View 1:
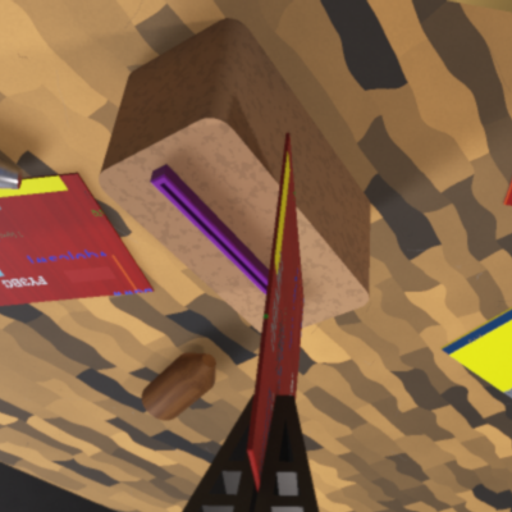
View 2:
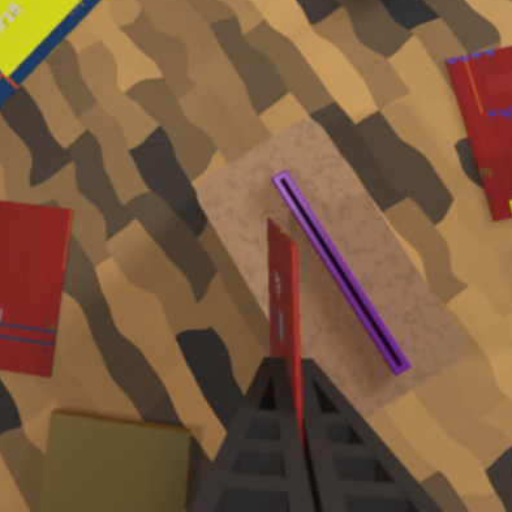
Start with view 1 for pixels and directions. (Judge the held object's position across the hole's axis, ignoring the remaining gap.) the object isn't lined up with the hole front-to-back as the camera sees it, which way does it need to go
back, away from the camera

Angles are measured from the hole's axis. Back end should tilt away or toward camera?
away

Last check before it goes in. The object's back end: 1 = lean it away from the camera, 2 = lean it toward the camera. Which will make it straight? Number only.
1

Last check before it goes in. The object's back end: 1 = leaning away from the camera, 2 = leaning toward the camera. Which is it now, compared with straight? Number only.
2

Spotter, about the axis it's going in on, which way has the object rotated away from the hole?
Clockwise

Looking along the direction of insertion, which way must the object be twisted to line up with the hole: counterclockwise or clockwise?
counterclockwise

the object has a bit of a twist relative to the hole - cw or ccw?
cw

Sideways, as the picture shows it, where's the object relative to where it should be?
Too far right

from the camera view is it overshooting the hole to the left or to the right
to the right
